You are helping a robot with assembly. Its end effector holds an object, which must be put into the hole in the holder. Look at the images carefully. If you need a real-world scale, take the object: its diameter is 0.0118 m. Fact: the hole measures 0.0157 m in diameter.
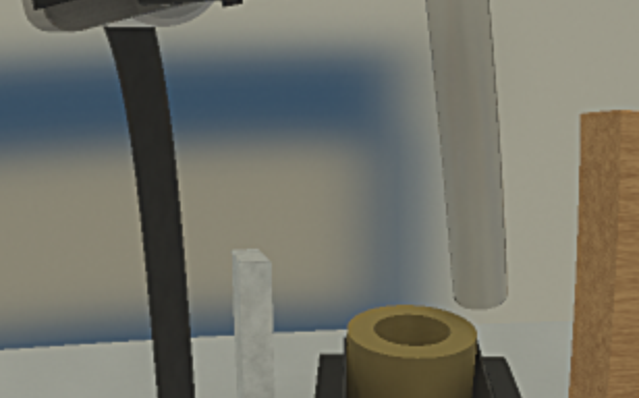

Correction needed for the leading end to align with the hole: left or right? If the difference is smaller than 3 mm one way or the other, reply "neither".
left

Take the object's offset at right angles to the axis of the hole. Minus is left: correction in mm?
-13.7 mm

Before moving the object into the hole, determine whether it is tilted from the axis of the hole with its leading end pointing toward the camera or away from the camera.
away

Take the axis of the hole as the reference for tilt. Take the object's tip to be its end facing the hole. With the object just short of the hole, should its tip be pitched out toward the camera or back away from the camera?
Out toward the camera

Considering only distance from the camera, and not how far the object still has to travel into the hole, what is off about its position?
It is too far from the camera

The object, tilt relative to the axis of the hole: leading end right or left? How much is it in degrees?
right, 7 degrees
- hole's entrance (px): (412, 329)
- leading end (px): (480, 298)
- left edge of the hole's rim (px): (373, 326)
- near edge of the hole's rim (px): (409, 345)
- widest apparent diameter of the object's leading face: 49 px
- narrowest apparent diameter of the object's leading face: 22 px
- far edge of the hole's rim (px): (414, 314)
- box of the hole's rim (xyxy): [373, 314, 450, 345]
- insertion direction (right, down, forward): [-0.02, 0.88, 0.48]
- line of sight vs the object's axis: 63 degrees
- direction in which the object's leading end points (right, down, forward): [0.13, 0.83, 0.54]
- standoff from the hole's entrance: 3.2 mm
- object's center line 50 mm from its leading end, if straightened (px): (497, 62)
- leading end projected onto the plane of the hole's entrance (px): (479, 312)
